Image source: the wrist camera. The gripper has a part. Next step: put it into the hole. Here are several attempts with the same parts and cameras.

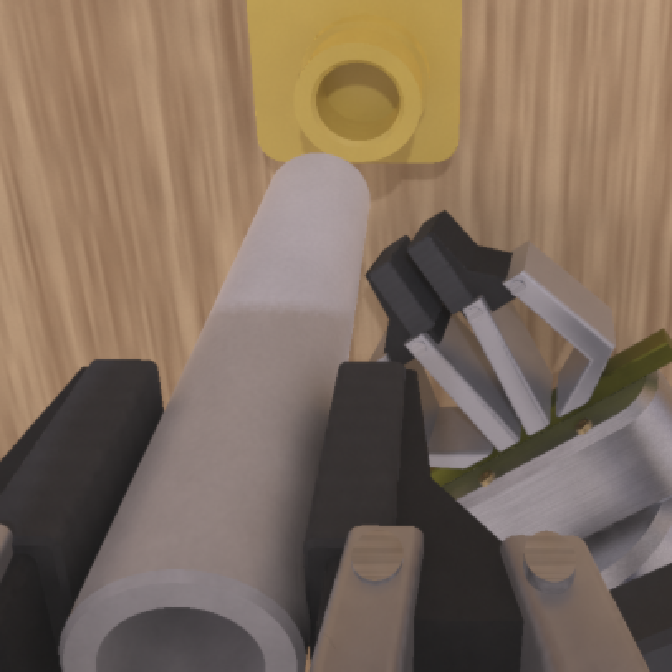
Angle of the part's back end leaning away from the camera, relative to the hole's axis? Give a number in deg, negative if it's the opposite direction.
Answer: -2
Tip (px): (319, 199)
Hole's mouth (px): (357, 104)
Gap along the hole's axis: 41 mm

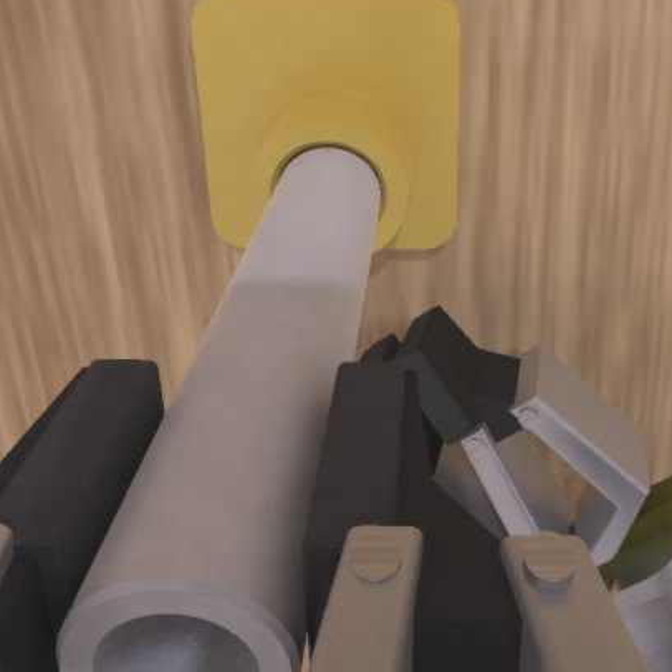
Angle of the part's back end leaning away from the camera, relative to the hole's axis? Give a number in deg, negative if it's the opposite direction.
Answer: 0
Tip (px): (329, 194)
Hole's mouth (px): (328, 194)
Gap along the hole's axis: 0 mm
